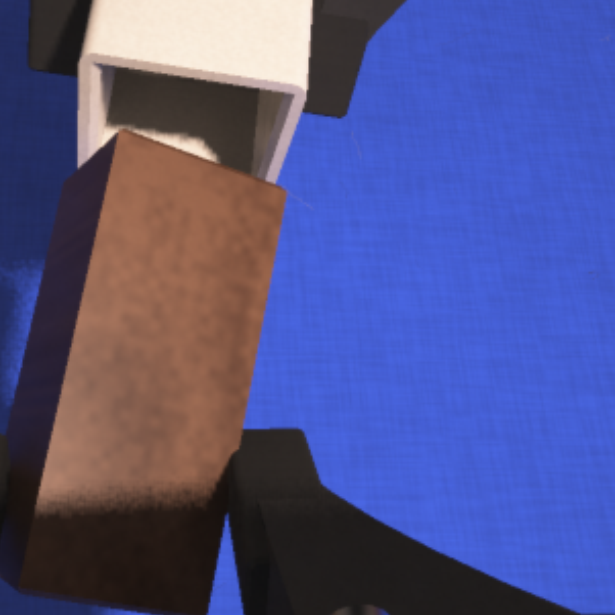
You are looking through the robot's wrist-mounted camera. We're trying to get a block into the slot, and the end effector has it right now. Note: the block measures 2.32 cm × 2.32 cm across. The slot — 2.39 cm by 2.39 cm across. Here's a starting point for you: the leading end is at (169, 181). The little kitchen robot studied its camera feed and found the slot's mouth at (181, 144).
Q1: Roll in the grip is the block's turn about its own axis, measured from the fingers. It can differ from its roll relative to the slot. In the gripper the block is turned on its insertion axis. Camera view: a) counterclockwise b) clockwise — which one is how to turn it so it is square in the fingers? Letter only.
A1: a

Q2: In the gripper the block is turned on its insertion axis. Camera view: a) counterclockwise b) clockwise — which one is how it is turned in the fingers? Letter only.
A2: b

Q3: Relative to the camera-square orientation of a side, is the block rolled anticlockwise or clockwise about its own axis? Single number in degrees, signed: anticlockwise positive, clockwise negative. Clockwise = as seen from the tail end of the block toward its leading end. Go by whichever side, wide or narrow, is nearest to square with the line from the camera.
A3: -20

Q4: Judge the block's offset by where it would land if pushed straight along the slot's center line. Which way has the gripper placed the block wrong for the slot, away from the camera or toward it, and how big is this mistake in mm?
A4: Toward the camera, 2.2 mm.

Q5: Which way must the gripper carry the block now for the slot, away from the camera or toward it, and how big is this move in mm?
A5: Away from the camera, 2.2 mm.

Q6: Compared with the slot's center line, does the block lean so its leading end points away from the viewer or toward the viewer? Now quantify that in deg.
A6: toward, 16 deg

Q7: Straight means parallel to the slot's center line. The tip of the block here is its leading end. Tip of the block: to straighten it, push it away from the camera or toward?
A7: Away

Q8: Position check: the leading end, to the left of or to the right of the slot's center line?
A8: left

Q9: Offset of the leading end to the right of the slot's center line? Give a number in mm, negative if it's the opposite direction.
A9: -0.8

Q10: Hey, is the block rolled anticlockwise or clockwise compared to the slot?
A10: clockwise

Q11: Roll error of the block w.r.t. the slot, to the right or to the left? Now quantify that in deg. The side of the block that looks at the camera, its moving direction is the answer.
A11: right, 20 deg

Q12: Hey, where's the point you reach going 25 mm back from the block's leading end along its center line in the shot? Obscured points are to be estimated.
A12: (132, 361)

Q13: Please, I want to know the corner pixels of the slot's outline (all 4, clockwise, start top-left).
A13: (99, 69), (284, 98), (248, 207), (94, 183)

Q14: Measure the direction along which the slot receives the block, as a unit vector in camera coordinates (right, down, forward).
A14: [0.13, -0.90, 0.42]

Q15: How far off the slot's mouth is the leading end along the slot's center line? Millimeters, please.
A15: 8.3 mm

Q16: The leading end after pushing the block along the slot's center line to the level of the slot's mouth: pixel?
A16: (176, 133)
